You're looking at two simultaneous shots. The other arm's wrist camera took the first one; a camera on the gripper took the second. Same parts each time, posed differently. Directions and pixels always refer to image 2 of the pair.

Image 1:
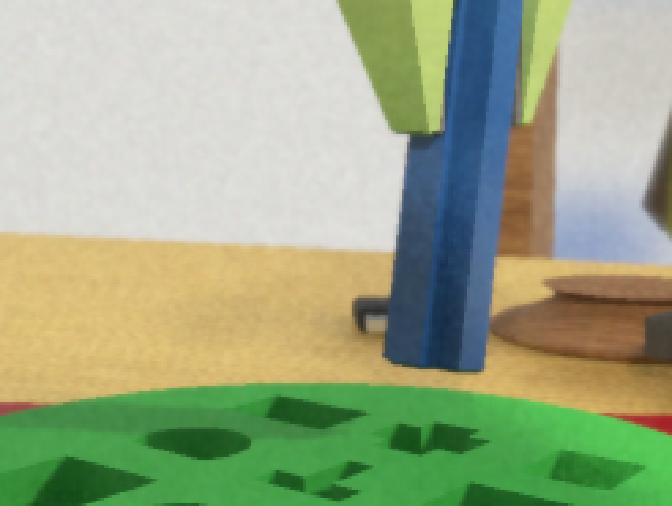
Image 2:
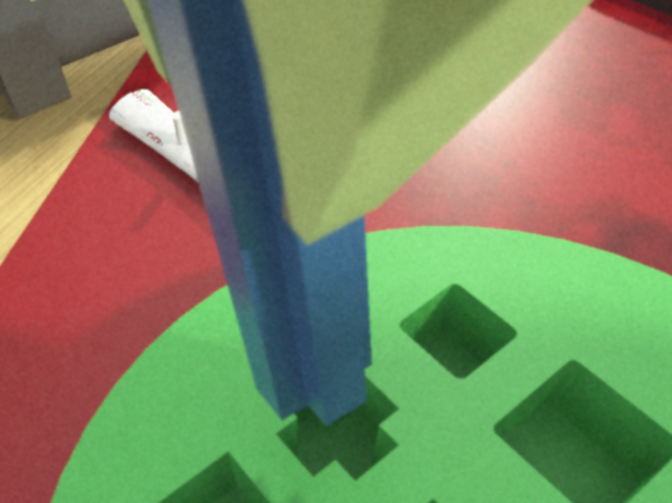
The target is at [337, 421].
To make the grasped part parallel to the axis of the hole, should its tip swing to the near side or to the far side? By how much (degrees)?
Far side, 6.9°
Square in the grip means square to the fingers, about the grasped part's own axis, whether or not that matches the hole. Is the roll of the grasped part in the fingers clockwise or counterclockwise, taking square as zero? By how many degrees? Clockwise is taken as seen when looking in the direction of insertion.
Counterclockwise, 0.1°
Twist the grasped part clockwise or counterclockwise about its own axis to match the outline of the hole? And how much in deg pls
Counterclockwise, 5.3°
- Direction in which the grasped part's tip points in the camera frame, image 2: [0.16, 0.66, 0.74]

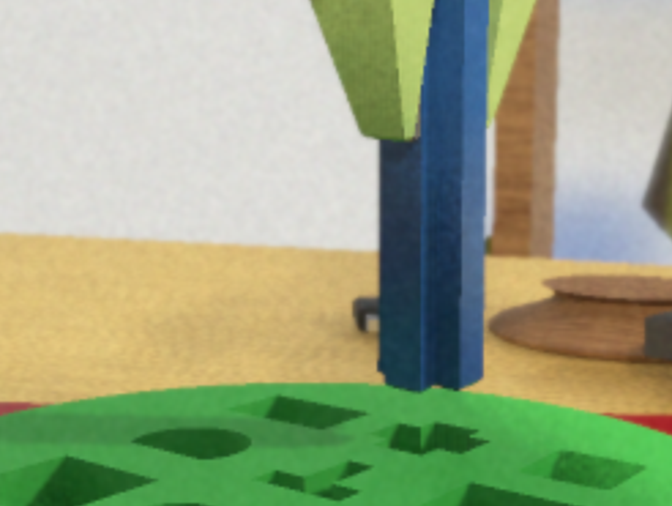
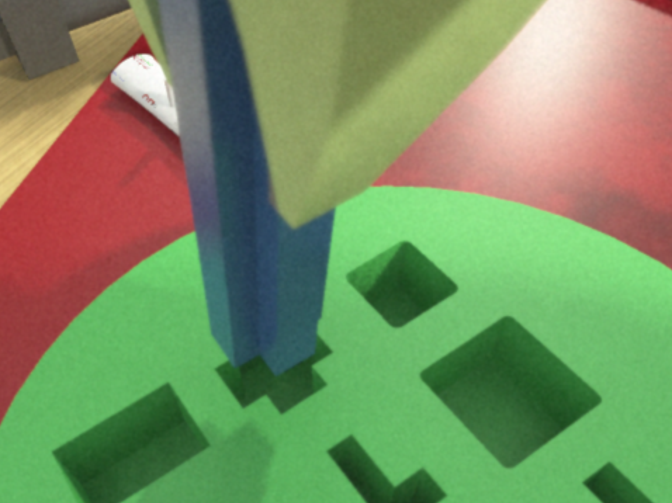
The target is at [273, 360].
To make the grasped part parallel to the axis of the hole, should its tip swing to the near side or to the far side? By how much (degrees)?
Near side, 3.2°
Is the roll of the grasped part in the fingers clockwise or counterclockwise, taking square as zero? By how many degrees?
0.0°
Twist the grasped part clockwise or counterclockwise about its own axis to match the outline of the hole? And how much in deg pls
Counterclockwise, 0.6°
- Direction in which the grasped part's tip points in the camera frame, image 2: [0.02, 0.51, 0.86]

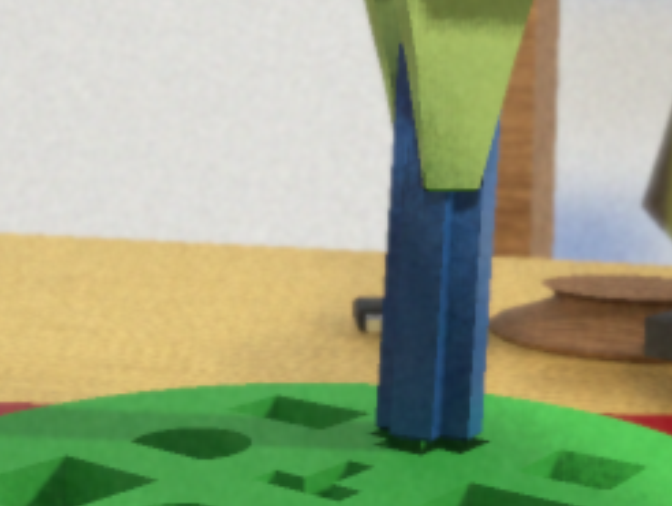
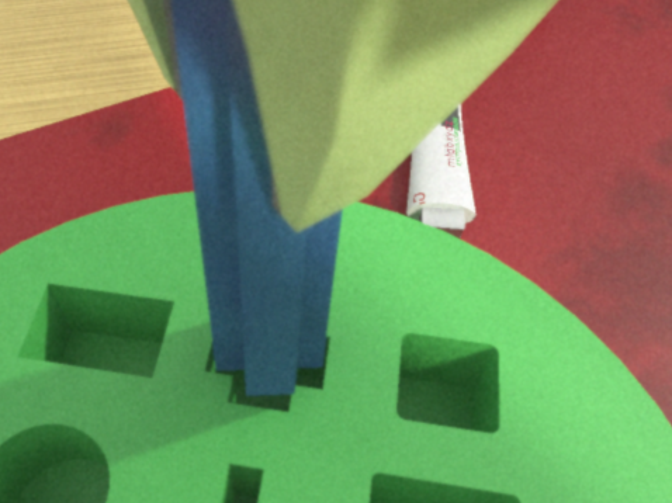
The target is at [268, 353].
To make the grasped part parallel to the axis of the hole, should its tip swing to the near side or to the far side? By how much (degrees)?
Far side, 5.1°
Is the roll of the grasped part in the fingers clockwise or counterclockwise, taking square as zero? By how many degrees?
Clockwise, 30.7°
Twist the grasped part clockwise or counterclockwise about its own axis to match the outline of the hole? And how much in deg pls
Clockwise, 12.1°
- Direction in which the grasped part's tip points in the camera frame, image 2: [0.01, 0.58, 0.81]

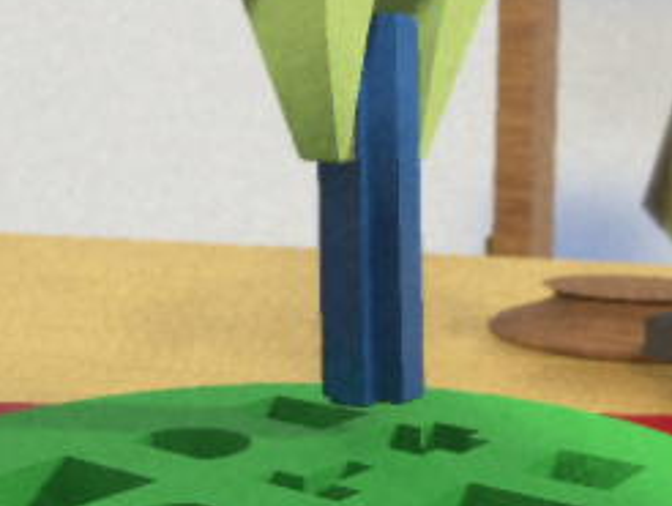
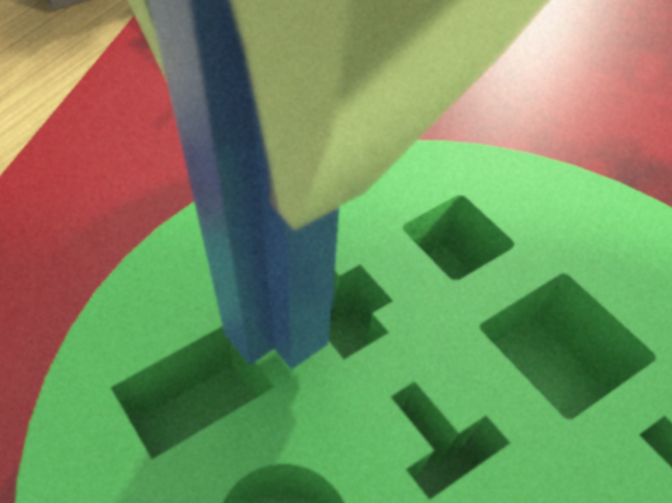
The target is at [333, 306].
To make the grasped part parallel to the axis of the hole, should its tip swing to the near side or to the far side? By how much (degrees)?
Near side, 1.7°
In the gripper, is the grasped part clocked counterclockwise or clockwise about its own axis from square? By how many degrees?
Counterclockwise, 3.6°
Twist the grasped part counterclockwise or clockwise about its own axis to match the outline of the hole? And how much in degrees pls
Clockwise, 3.6°
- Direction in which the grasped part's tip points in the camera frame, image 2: [0.06, 0.49, 0.87]
